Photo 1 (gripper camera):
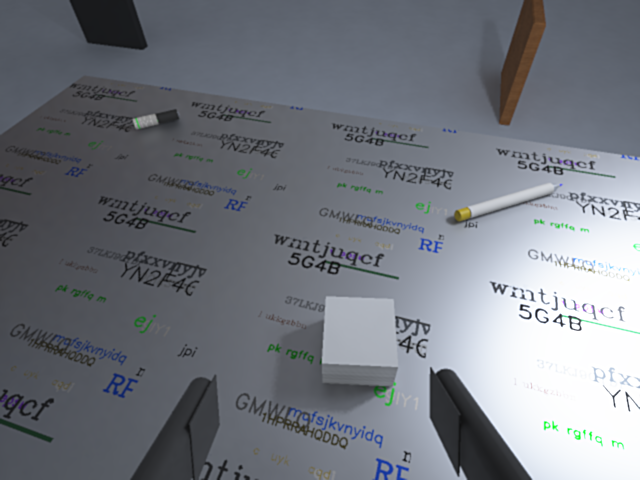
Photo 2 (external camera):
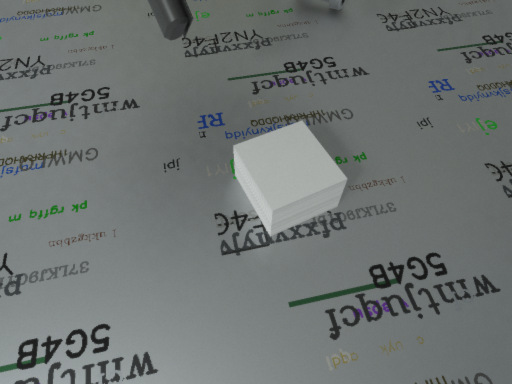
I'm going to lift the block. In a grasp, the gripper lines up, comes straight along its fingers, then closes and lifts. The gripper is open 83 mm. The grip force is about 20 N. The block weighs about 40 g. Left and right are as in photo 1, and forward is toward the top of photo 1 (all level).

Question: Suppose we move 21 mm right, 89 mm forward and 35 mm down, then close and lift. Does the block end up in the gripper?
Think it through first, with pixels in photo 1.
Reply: Open fingertips: [289, 271] and [428, 267]
Their height above the table: 38 mm
Way in: clear.
Between the pads: nothing. They close 6 mm to the side of it.
Answer: No.
